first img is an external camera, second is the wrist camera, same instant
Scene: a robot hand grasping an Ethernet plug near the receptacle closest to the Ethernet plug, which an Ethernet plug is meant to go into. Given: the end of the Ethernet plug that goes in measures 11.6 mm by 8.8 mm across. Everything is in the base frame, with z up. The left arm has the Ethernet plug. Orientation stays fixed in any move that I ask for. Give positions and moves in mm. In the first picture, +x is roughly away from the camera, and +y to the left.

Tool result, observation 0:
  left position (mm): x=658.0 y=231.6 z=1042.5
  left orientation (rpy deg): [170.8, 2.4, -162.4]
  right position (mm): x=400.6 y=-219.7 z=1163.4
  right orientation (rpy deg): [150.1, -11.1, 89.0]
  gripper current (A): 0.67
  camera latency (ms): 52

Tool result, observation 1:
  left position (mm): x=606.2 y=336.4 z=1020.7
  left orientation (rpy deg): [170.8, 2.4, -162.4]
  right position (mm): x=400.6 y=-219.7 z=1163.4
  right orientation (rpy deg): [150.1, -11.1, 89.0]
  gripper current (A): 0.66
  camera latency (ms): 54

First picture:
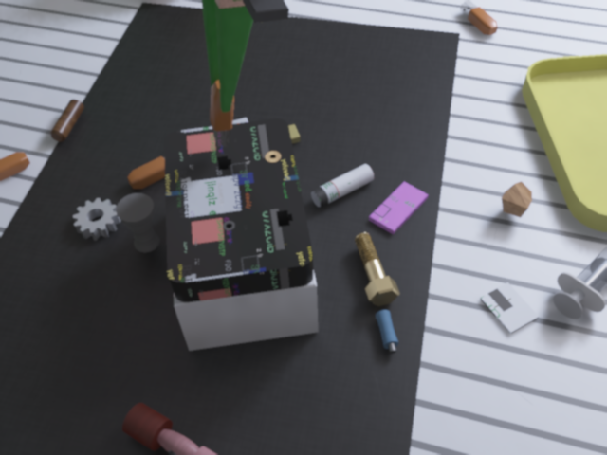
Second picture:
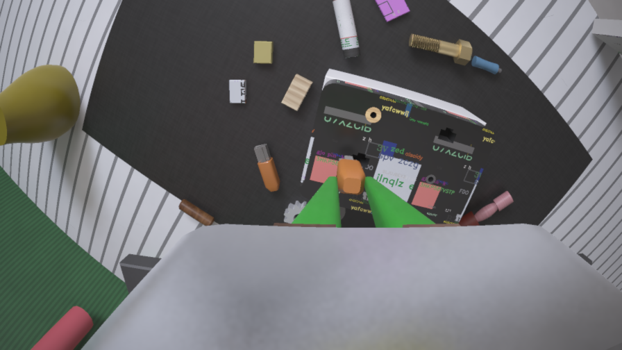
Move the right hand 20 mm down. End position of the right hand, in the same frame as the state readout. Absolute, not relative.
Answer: x=400.6 y=-219.7 z=1143.4
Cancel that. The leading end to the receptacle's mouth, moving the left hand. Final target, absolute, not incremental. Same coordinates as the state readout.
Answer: x=597.2 y=336.1 z=1009.0
